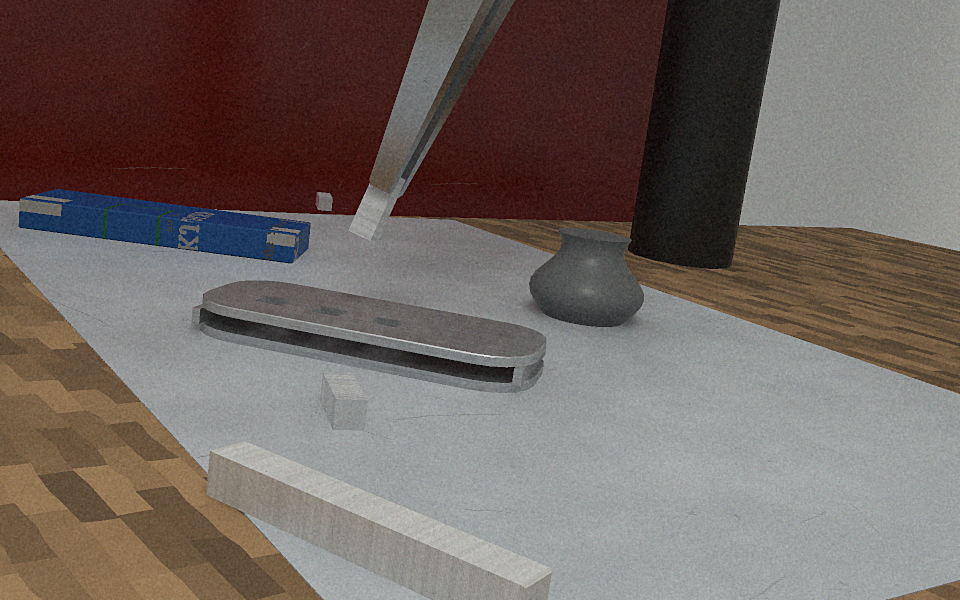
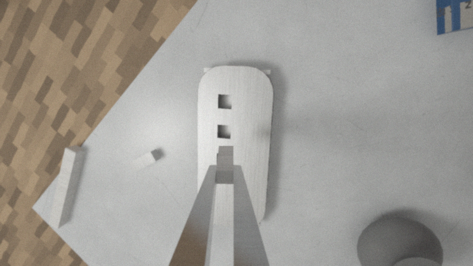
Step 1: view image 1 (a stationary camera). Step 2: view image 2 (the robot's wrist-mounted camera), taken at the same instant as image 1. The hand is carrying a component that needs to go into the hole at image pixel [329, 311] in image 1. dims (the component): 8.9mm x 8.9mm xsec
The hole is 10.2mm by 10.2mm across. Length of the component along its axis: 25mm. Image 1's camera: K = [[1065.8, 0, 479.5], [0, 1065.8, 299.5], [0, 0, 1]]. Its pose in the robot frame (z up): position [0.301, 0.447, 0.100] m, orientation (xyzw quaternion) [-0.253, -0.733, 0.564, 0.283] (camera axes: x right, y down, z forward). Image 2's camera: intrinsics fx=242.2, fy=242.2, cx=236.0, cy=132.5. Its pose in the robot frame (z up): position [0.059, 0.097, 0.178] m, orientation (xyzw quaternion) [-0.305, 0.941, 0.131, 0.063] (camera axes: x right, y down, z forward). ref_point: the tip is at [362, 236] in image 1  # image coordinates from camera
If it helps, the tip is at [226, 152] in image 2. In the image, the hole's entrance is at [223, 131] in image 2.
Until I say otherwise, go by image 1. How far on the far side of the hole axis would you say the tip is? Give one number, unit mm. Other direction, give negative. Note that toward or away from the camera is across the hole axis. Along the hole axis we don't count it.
+6

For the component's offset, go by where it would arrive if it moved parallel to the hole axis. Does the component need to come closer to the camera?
Yes.

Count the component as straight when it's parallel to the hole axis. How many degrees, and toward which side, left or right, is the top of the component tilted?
18 degrees, right
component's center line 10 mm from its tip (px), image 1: [374, 211]
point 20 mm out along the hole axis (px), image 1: [335, 256]
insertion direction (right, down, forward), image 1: [-0.13, 0.97, 0.20]
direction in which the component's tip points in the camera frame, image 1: [-0.42, 0.91, 0.04]
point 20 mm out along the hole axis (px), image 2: [216, 138]
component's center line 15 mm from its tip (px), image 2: [225, 166]
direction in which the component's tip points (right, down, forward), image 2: [-0.01, -0.46, 0.89]
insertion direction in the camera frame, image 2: [0.20, -0.21, 0.96]
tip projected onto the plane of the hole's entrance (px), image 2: [235, 141]
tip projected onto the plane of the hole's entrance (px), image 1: [354, 310]

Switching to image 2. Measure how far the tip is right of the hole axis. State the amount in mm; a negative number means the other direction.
+8

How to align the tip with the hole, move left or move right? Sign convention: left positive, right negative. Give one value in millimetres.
+8

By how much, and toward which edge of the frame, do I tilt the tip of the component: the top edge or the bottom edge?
15° toward the bottom edge

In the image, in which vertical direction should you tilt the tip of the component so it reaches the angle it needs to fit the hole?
Down
